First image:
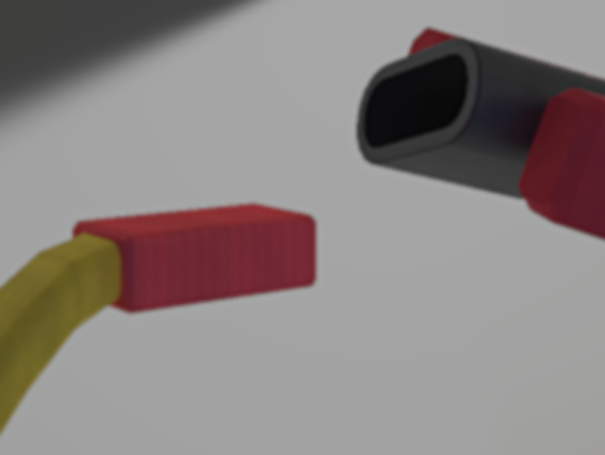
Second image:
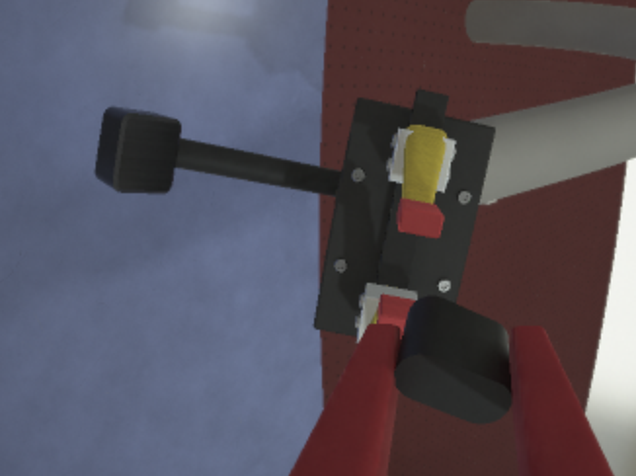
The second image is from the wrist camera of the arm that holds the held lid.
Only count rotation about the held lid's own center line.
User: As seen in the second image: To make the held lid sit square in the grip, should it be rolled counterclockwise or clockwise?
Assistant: counterclockwise
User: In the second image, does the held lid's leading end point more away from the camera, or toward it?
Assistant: away
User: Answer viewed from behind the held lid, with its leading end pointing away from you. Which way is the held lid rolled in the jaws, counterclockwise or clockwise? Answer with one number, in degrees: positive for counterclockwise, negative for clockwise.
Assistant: -26
